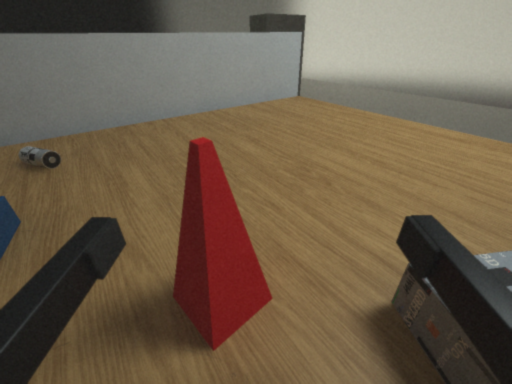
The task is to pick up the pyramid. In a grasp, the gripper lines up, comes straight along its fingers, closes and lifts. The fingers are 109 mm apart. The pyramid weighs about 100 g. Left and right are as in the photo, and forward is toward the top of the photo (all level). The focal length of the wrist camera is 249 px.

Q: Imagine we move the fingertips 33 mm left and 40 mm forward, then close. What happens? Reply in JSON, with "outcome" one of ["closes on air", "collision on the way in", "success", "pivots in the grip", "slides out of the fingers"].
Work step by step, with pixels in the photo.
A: Open fingertips: (94, 182) and (299, 180)
Their height above the table: 92 mm
Way in: clear.
The fingers overlap it by 17 mm from their tips.
Width at the pads: 26 mm
Once gripped, the pads press on it about 15° from head-on.
Weight: about 100 g
Center of mass: (217, 264)
The pads can hold that.
Answer: {"outcome": "success"}
